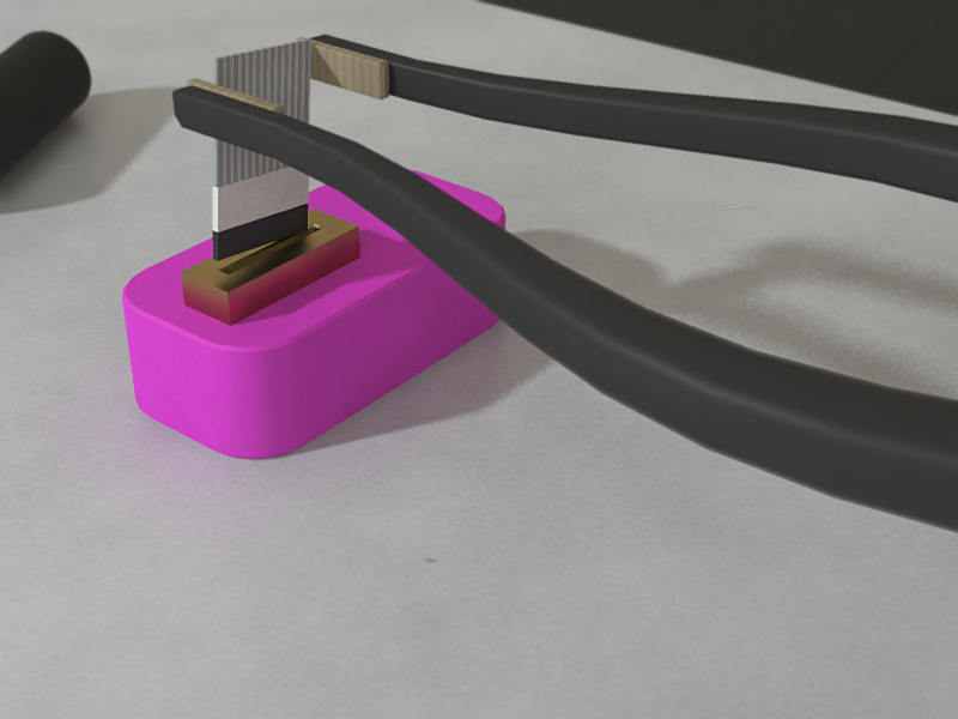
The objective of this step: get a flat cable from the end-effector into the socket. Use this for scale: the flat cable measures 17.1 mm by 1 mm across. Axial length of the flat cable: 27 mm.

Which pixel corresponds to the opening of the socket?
[272, 248]
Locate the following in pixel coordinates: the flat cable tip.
[261, 244]
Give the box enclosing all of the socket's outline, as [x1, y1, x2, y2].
[220, 224, 321, 273]
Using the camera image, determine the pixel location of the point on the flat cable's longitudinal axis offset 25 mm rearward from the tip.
[263, 61]
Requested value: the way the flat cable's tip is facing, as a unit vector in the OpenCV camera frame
[-0.07, 0.90, 0.42]
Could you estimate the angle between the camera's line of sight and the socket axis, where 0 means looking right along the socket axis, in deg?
63.2°
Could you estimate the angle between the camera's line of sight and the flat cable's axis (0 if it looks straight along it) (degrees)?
69.0°
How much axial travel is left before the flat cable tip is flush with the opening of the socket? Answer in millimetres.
1 mm
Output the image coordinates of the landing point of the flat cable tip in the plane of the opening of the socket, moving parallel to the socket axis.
[262, 252]
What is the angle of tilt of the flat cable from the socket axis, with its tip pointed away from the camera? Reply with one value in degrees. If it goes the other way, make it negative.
-5.6
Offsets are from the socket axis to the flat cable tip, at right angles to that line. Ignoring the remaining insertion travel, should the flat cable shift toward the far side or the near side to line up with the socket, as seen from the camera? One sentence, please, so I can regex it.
It should shift toward the far side.
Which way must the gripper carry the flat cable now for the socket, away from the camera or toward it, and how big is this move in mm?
Away from the camera, 1 mm.
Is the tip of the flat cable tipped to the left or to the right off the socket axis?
Left
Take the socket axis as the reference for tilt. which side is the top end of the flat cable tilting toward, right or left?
right
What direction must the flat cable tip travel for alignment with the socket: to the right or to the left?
Right
